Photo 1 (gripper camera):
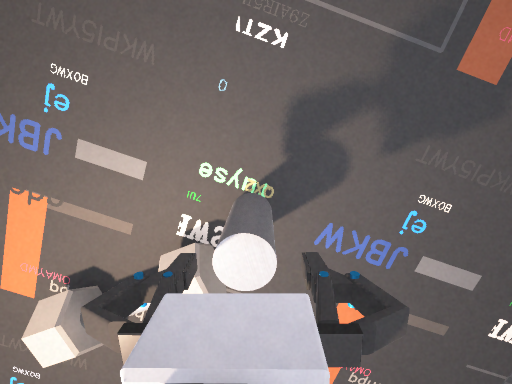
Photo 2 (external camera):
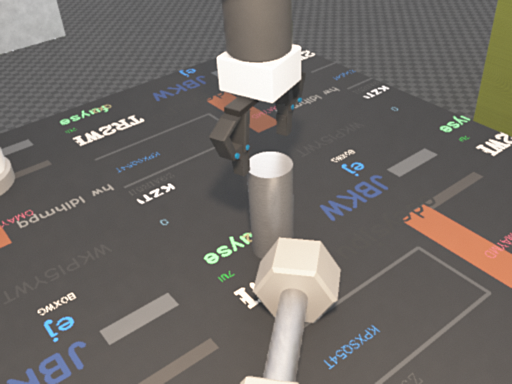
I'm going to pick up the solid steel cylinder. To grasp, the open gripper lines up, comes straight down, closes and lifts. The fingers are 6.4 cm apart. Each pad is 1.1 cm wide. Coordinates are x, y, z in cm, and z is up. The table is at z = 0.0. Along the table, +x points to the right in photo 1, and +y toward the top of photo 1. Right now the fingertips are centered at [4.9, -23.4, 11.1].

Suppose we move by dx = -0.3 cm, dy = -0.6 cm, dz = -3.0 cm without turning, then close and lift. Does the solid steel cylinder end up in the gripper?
Yes.

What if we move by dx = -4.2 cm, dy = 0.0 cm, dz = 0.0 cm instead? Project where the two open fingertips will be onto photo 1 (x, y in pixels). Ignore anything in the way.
[130, 259] and [232, 259]

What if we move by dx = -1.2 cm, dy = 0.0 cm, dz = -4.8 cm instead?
[196, 229] and [276, 229]

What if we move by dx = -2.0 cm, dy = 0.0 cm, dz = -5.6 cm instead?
[190, 225] and [267, 225]

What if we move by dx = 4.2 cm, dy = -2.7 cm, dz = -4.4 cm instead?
[265, 263] and [345, 263]
